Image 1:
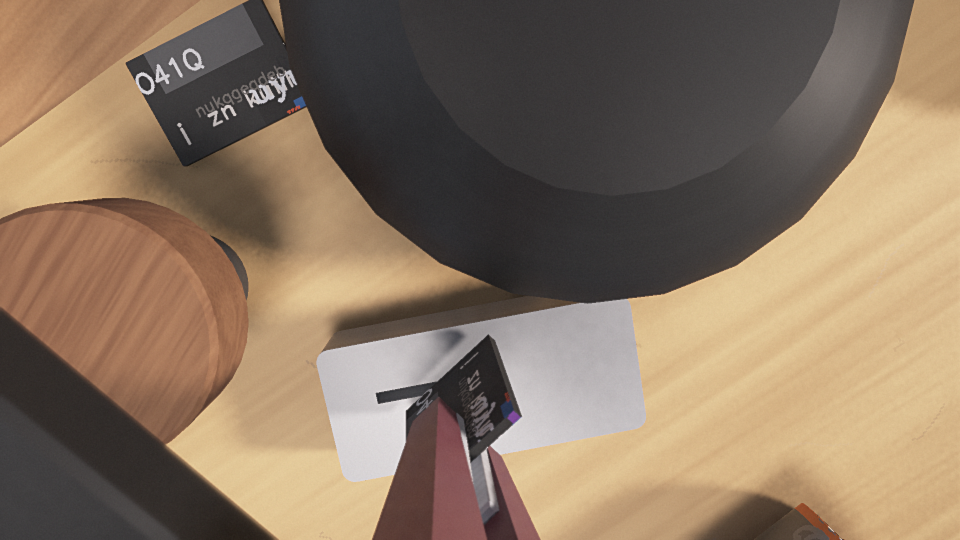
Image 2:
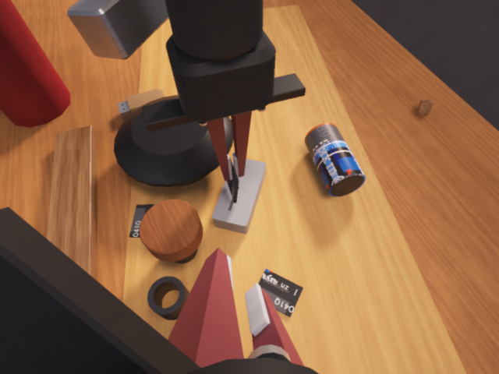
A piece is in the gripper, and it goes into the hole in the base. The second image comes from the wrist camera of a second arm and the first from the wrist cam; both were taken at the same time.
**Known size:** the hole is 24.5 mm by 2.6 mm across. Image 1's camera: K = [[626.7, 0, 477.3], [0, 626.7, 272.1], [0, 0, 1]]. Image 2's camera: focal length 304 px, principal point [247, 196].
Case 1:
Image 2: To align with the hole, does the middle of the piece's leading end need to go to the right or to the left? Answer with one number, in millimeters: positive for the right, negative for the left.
1.0

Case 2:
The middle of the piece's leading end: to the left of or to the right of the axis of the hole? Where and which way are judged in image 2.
Left

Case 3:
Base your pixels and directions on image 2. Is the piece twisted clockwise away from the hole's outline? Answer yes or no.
No
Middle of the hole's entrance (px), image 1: [433, 387]
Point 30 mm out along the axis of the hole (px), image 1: [428, 451]
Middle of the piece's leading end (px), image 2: [231, 191]

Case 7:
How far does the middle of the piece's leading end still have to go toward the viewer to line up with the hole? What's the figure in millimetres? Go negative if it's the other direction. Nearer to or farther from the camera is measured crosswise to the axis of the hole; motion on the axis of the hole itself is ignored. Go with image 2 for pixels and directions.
5.1

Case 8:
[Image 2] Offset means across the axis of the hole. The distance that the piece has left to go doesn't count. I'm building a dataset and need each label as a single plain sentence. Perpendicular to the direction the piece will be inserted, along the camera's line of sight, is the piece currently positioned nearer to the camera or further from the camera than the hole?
It is positioned further from the camera.

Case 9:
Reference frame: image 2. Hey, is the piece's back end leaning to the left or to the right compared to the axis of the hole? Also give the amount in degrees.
Right, 7°

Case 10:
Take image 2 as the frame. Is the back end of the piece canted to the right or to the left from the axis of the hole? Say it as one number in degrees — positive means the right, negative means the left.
7
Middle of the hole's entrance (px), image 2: [233, 198]
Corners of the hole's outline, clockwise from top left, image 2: [236, 186], [239, 187], [230, 210], [227, 210]
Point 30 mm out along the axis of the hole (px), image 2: [230, 177]
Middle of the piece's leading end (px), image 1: [450, 375]
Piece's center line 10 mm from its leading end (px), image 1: [453, 398]
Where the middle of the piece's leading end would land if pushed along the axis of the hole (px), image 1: [450, 371]
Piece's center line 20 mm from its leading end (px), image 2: [232, 177]
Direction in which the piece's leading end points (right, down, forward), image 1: [-0.11, -0.28, 0.95]
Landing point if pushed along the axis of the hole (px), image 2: [231, 193]

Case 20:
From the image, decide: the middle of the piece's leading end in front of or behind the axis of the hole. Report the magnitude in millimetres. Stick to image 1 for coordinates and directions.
In front, 3.9 mm

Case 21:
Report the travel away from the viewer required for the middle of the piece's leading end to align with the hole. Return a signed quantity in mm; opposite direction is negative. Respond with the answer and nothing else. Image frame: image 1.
3.9

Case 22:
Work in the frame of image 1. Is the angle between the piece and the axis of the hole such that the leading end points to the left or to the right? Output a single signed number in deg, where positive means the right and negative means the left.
-4

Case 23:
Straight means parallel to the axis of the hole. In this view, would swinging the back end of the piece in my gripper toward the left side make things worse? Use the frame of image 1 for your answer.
No
